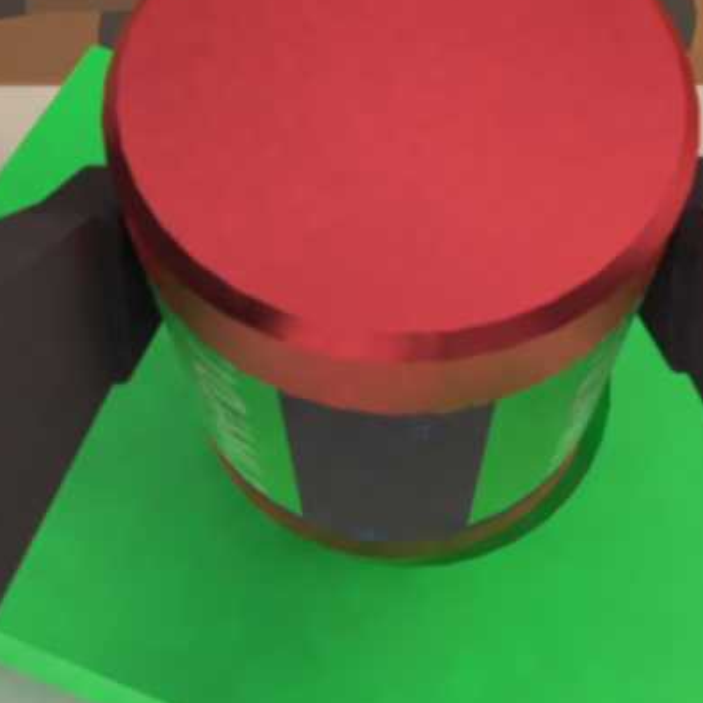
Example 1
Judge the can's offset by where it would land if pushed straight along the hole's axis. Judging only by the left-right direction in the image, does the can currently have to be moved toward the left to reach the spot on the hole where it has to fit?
No
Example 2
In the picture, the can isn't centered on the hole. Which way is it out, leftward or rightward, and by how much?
Leftward, 3 mm
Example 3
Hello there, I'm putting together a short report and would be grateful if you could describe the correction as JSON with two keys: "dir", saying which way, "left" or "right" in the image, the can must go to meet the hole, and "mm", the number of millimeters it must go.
{"dir": "right", "mm": 3}
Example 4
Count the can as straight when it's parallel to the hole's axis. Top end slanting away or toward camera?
toward
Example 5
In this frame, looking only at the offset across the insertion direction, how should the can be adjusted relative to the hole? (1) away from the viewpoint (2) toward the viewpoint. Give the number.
1
